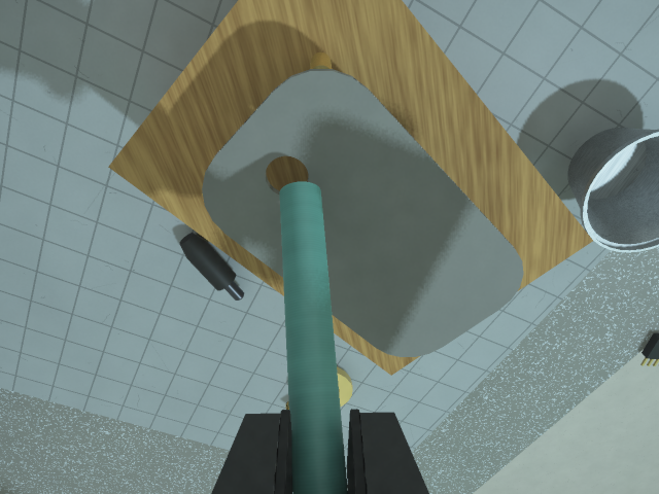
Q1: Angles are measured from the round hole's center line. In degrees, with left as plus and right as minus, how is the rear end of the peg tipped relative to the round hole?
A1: -9°
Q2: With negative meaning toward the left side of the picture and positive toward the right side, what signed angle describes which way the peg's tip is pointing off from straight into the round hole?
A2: -9°
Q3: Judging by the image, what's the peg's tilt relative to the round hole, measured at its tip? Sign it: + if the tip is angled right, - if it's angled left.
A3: -9°
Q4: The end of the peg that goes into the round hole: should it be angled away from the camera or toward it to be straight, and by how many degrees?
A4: Away from the camera, 33°
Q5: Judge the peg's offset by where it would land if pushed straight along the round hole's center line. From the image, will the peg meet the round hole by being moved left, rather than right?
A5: Yes
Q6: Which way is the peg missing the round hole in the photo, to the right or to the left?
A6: It's missing it to the right.
